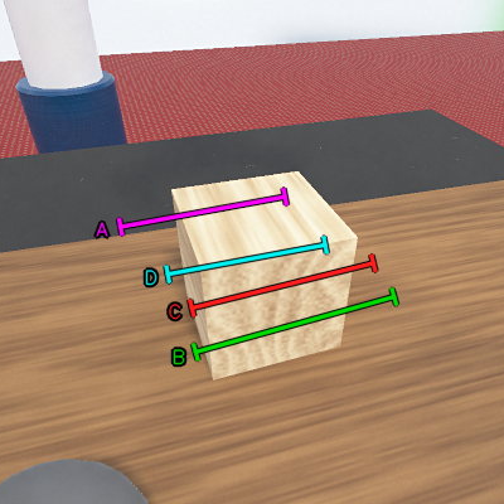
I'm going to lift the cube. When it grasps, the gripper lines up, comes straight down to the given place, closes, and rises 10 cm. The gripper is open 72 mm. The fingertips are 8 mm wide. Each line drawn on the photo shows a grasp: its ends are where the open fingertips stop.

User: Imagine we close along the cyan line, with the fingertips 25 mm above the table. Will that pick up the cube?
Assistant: Yes
